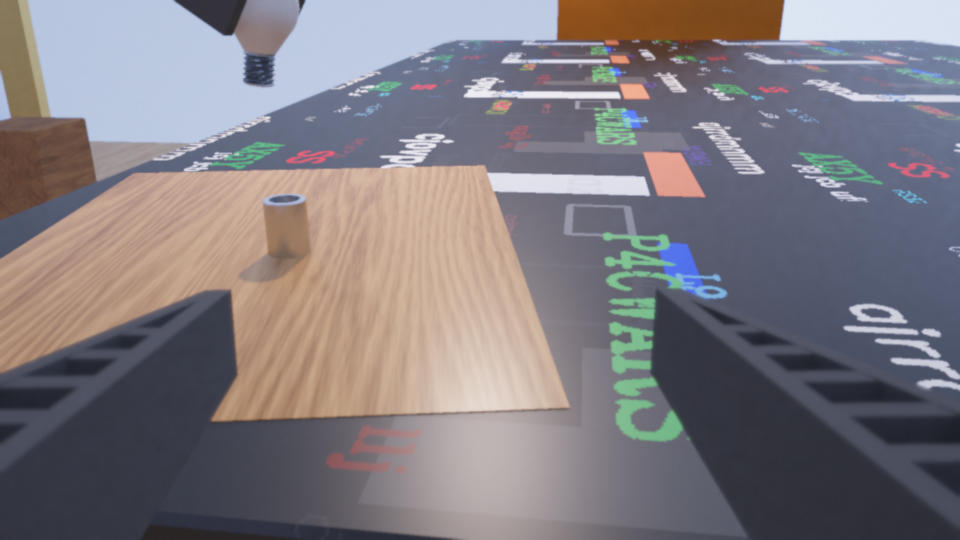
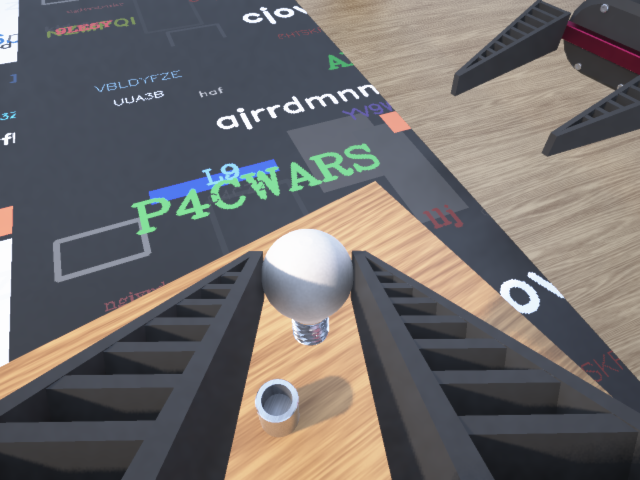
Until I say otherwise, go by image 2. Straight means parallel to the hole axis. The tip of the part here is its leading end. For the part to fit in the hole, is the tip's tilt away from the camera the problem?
No

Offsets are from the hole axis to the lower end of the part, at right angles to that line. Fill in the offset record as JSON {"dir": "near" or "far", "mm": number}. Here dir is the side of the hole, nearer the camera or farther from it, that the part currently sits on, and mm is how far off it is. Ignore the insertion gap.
{"dir": "far", "mm": 4.9}

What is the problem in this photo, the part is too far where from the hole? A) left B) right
B

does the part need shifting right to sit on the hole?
no
